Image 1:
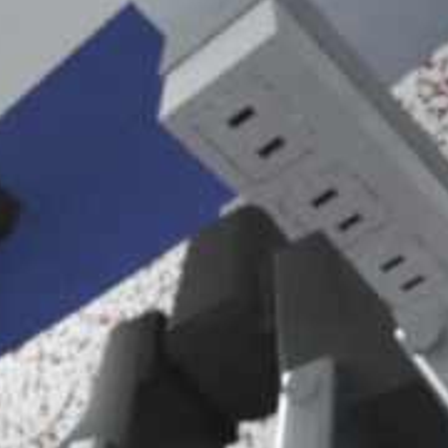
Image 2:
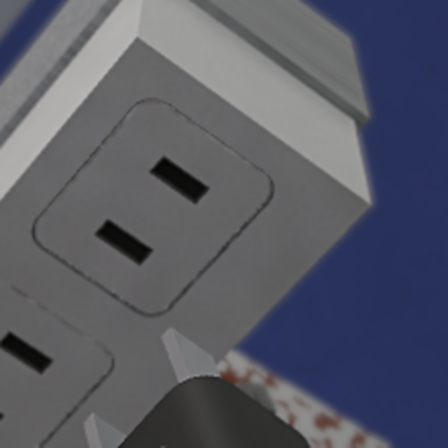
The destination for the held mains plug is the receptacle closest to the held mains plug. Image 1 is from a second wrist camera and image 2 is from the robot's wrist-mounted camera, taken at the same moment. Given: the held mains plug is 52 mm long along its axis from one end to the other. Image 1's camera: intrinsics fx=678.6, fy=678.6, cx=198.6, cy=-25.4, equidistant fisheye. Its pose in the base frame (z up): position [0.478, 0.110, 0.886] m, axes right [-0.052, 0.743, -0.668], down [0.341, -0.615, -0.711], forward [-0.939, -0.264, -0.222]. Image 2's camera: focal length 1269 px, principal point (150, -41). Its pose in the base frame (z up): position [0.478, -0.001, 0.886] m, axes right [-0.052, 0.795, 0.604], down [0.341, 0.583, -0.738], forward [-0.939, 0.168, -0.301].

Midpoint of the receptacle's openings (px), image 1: (256, 132)
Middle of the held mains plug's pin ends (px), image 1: (252, 224)
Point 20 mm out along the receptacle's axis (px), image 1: (258, 177)
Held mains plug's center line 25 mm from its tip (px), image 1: (249, 282)
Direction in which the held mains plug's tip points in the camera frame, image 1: [0.09, -0.09, 0.99]
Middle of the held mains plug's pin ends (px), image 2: (147, 387)
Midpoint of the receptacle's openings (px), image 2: (151, 211)
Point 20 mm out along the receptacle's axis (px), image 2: (143, 297)
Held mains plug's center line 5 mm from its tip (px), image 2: (156, 415)
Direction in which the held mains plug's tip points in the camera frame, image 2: [-0.20, -0.25, 0.95]
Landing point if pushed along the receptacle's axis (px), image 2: (163, 198)
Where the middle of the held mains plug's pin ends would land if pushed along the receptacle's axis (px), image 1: (249, 126)

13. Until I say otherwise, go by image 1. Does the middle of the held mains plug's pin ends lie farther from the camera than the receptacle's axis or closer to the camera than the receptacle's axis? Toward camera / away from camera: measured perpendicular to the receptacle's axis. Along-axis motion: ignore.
Closer

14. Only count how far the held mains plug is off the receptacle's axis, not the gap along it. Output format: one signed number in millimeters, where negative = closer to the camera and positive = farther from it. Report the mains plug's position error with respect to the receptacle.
-2.1

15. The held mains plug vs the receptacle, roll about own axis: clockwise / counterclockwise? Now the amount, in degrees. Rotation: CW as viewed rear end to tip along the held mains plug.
5° clockwise

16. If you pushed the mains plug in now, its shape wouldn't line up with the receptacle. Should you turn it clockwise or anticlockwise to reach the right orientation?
Turn it anticlockwise.

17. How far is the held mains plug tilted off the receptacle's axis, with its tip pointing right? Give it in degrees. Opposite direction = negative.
1

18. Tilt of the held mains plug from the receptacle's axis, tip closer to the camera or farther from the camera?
Farther

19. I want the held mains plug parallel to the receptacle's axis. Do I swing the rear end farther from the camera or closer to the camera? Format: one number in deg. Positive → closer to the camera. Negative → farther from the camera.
-15

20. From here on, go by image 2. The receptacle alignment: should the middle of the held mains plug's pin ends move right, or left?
Left

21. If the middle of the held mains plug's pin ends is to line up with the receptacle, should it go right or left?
Left
